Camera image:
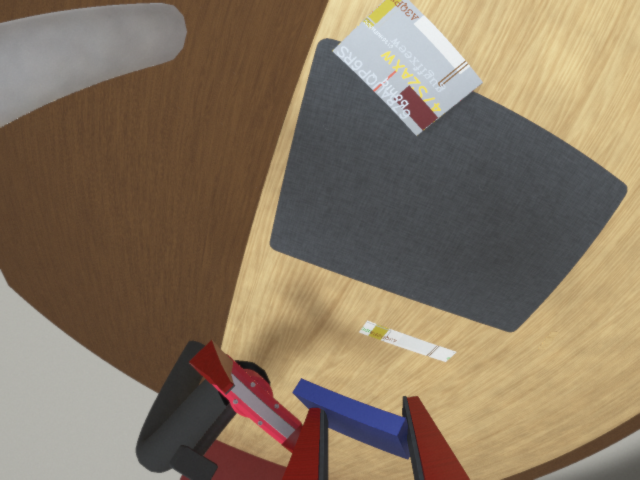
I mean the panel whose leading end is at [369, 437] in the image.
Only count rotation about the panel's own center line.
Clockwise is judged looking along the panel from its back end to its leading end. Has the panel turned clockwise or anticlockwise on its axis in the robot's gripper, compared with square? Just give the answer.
Clockwise
